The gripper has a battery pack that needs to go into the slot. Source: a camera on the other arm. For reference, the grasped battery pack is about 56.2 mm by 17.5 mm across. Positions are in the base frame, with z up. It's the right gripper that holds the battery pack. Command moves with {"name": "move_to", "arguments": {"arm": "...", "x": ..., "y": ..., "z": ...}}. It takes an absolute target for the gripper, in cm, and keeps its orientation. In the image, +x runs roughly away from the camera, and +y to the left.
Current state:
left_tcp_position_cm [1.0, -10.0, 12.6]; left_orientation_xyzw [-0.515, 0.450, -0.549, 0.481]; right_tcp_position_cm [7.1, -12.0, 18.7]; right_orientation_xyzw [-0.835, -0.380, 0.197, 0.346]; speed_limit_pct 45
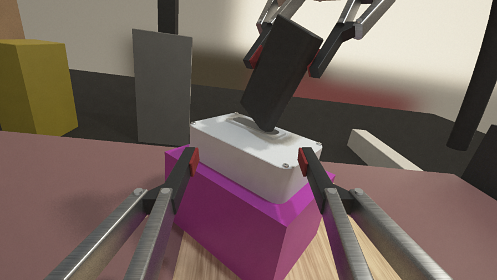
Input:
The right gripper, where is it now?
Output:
[7.1, -12.0, 18.7]

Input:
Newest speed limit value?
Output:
45%

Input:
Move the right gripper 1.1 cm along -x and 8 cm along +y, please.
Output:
{"name": "move_to", "arguments": {"arm": "right", "x": 6.0, "y": -4.0, "z": 18.7}}
